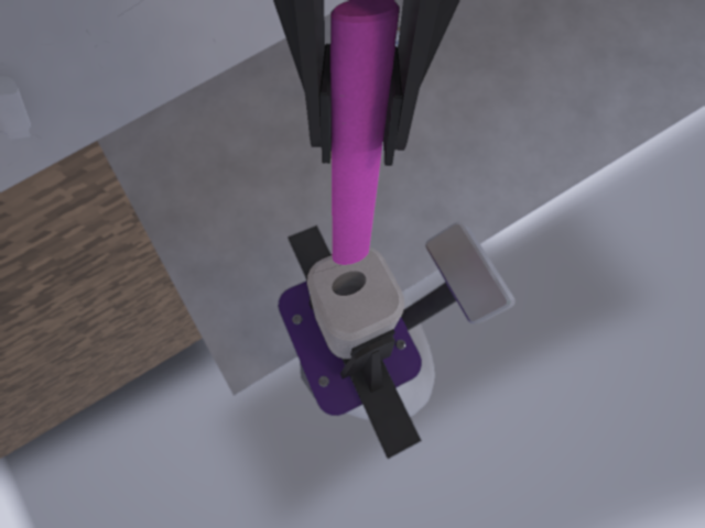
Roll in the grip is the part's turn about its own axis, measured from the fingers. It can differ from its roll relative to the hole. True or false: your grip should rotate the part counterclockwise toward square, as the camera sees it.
False
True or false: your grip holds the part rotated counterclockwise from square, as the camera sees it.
True
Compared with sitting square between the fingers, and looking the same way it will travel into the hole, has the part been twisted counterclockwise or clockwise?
counterclockwise
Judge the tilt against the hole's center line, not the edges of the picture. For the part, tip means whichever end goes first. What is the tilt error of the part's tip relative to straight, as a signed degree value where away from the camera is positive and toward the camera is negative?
-11°
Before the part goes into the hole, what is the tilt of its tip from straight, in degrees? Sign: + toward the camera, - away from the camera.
+11°
